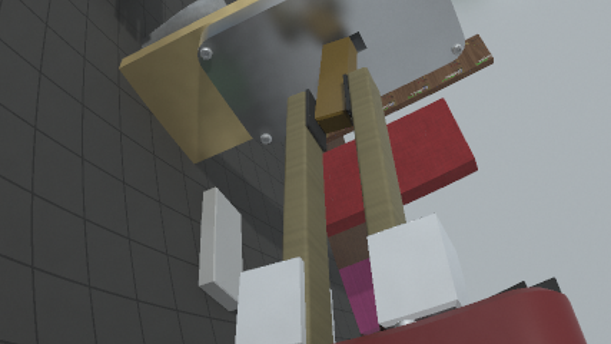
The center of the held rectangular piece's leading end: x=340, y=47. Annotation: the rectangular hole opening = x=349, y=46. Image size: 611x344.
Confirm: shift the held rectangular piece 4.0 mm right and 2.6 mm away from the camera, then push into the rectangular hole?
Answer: Not yet. Tilt the held rectangular piece's back end 13° right and 5° toward the camera, pivoting on its tip. Then make that move, and push it straight in.
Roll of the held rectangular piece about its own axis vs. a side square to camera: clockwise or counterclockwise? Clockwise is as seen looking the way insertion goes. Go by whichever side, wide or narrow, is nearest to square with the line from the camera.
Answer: counterclockwise
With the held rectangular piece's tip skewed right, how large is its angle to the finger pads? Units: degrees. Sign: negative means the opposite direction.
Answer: +8
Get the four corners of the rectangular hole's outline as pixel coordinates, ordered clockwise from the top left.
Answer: x=331, y=44, x=358, y=31, x=367, y=48, x=340, y=60
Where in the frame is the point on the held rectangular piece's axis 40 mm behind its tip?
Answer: x=335, y=114
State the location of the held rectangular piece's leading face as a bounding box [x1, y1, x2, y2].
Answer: [325, 37, 354, 57]
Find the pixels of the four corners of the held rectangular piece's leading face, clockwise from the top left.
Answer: x=325, y=44, x=348, y=37, x=354, y=50, x=332, y=57
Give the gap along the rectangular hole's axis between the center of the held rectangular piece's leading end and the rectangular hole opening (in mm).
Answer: 2.8 mm
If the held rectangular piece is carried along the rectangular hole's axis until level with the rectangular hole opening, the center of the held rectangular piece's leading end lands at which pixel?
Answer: x=339, y=44
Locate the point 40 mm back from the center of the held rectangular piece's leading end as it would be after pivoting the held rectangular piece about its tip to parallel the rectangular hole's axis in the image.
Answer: x=357, y=101
